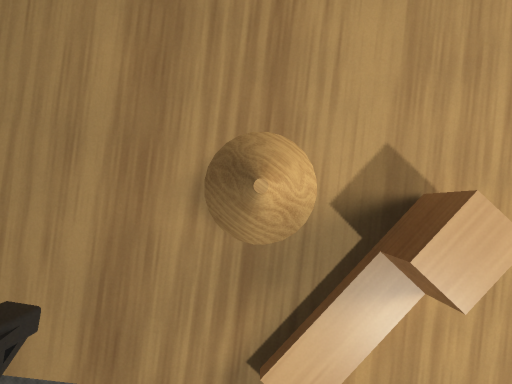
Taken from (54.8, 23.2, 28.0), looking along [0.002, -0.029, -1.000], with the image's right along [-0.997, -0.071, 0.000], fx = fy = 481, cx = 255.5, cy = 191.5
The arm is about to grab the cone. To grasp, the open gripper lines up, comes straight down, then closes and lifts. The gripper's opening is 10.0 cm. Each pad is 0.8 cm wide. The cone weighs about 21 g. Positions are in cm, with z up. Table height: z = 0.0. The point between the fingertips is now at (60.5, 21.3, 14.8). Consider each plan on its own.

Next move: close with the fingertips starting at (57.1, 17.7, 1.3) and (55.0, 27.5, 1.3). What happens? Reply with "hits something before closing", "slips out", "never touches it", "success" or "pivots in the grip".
slips out

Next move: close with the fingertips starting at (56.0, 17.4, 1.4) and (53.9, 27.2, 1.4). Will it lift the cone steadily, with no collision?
No
